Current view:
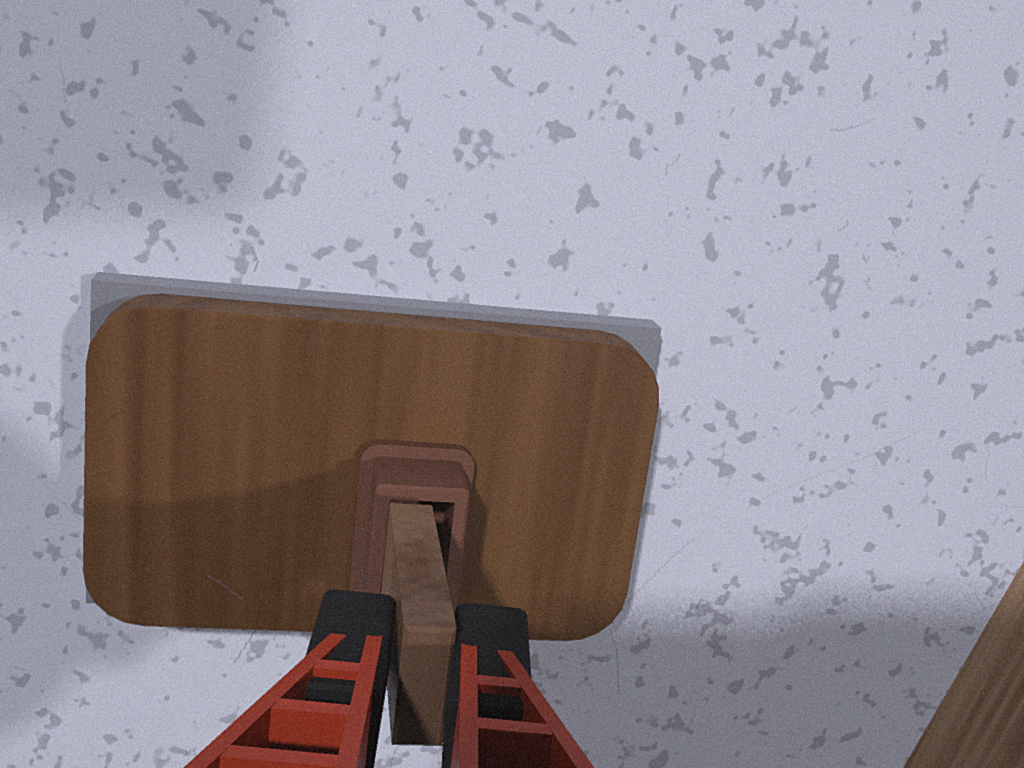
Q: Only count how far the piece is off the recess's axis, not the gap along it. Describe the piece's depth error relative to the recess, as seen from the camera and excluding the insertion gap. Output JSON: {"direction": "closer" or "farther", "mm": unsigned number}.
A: {"direction": "closer", "mm": 3.4}
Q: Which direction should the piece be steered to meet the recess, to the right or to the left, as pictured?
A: It should be steered to the right.
